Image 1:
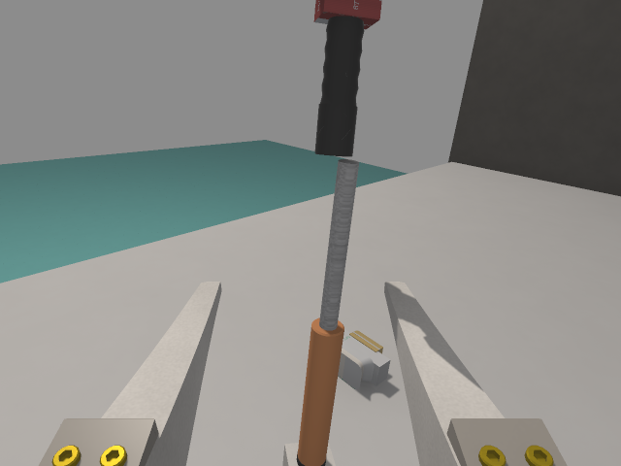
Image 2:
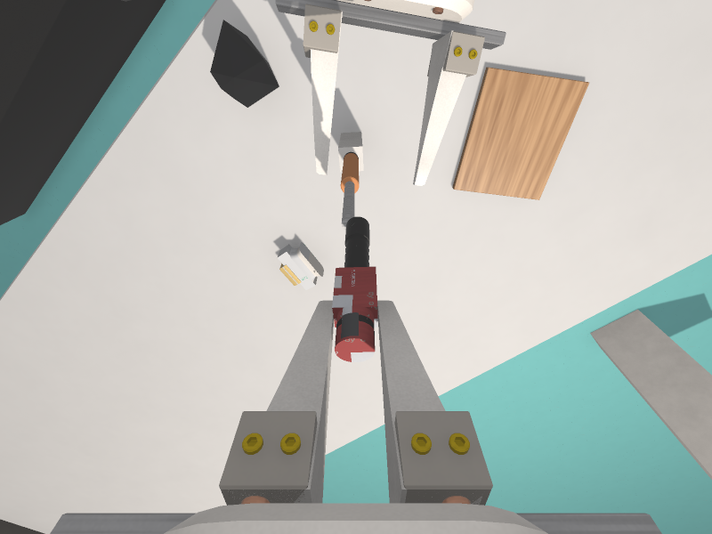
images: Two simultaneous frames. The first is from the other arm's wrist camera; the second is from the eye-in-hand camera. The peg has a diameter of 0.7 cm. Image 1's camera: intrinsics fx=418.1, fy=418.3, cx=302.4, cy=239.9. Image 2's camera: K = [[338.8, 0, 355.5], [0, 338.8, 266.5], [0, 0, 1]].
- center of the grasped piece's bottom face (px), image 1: (333, 155)
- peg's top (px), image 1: (348, 161)
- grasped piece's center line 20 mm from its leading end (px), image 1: (339, 90)
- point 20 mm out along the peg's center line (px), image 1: (356, 97)
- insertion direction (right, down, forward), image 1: [-0.08, 0.92, 0.38]
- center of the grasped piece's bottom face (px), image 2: (357, 226)
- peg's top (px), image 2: (347, 224)
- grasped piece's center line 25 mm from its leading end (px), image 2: (357, 255)
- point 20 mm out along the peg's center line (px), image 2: (347, 241)
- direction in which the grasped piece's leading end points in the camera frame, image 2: [0.02, -0.65, 0.76]
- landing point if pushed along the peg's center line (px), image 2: (357, 224)
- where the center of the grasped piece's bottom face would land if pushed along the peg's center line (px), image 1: (333, 160)

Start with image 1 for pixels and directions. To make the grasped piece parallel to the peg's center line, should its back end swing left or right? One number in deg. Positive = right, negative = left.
1

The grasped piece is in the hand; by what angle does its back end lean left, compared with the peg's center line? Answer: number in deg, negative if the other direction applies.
1

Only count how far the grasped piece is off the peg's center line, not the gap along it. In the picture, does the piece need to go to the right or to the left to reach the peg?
It needs to go to the right.

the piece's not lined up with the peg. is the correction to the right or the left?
to the right

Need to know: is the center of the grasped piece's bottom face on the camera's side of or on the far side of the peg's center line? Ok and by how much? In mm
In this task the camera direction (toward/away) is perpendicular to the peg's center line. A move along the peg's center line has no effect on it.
1.0 mm to the camera's side

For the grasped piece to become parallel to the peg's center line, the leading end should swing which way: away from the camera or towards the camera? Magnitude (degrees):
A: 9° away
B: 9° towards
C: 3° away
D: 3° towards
A
